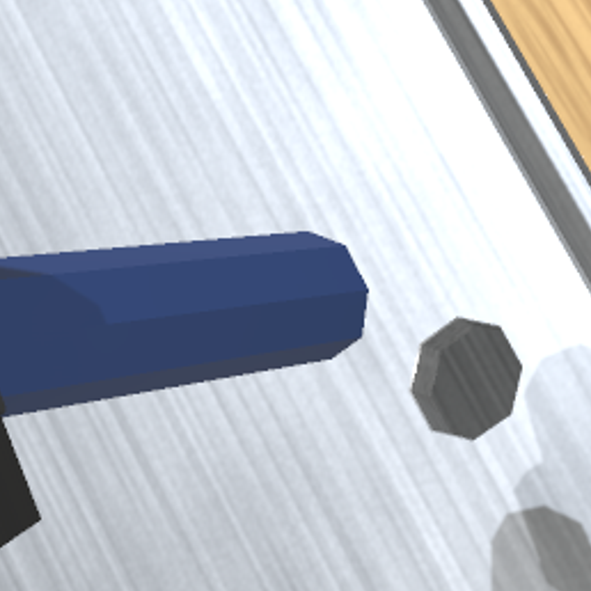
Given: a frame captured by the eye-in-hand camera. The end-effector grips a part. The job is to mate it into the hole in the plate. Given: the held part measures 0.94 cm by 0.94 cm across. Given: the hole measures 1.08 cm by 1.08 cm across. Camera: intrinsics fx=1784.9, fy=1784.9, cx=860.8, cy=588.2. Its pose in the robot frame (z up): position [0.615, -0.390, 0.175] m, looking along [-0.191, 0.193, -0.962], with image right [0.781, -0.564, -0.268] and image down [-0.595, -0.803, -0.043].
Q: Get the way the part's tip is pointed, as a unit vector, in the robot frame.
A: [0.32, 0.11, -0.94]
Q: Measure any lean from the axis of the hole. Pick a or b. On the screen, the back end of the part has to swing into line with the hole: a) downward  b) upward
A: b
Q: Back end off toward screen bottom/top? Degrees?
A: Toward screen bottom, 19°
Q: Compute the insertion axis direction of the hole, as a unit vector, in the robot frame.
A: [0.00, 0.00, -1.00]
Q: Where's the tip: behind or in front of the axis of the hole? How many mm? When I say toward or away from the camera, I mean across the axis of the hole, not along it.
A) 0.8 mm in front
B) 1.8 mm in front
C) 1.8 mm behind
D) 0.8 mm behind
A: A
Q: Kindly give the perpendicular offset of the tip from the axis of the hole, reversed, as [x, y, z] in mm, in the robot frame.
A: [-2.7, -0.9, 0.0]
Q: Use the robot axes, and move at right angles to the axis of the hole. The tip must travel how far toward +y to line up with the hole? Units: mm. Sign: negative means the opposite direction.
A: -0.9
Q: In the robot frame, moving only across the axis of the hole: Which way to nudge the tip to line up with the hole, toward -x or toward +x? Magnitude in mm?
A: 2.7 mm -x
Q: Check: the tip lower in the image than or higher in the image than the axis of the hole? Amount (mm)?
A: 2.7 mm higher
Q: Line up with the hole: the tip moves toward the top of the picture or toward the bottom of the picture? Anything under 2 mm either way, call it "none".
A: down
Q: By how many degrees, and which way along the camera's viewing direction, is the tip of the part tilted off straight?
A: 6° toward the camera
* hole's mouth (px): (465, 378)
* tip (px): (319, 295)
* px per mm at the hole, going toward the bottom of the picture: 10.6
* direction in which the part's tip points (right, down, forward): [0.44, -0.24, 0.87]
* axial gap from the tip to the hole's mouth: 27.1 mm
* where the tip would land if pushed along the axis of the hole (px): (481, 353)
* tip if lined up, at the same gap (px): (301, 325)
